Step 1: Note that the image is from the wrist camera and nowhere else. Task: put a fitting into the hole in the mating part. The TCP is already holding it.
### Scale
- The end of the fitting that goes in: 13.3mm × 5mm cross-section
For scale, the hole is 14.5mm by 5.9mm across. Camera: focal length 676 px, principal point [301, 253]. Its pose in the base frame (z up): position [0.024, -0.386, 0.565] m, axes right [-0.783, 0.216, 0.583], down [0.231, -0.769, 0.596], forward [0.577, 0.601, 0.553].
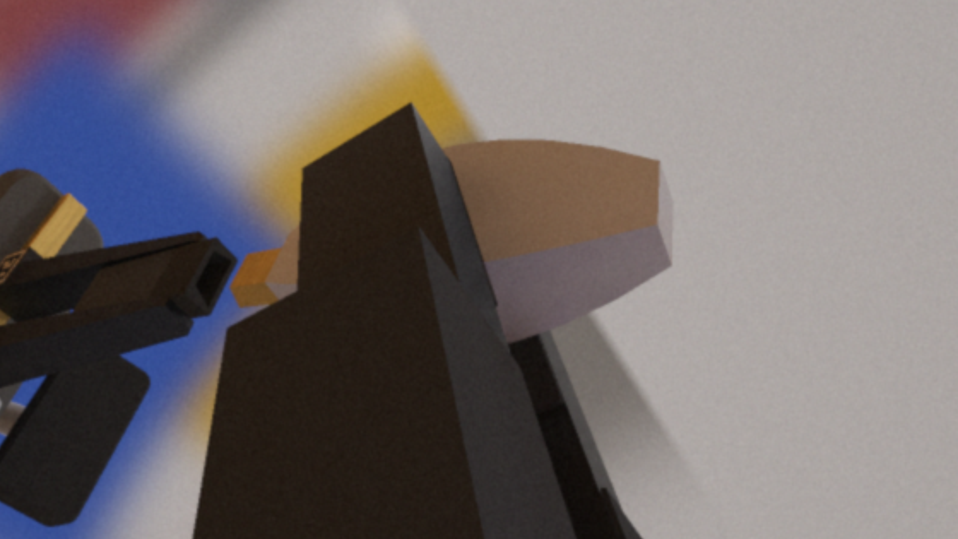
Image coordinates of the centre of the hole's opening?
[212, 275]

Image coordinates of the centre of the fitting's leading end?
[244, 277]

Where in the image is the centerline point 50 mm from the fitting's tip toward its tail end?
[452, 245]

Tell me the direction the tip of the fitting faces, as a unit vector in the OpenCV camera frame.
[-0.78, 0.14, 0.61]

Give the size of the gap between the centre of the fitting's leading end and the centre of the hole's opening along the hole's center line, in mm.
11.3 mm

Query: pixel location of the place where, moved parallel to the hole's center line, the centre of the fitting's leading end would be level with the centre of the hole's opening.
[209, 285]

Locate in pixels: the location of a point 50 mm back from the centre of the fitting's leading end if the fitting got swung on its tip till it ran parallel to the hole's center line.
[445, 234]

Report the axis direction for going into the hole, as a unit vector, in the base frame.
[1.00, 0.08, 0.01]

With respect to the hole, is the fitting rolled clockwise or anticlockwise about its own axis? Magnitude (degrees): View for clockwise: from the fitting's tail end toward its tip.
Clockwise, 2°

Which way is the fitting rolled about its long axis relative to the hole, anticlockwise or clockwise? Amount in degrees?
Clockwise, 2°

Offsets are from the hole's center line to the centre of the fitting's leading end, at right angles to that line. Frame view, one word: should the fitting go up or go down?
up

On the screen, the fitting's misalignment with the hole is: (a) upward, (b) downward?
(b) downward

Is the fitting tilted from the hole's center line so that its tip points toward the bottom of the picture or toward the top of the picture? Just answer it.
Up

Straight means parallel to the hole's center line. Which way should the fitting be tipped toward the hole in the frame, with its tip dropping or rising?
dropping

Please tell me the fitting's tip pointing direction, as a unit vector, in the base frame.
[1.00, 0.09, -0.04]

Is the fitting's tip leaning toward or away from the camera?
It's leaning toward the camera.

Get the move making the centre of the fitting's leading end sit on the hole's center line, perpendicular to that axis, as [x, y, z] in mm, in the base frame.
[-0.2, 2.6, -0.3]

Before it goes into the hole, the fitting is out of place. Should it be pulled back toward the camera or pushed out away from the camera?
Pushed out

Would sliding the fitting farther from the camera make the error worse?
No

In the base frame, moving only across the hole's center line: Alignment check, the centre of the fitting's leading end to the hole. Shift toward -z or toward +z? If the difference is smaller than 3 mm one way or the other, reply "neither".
neither
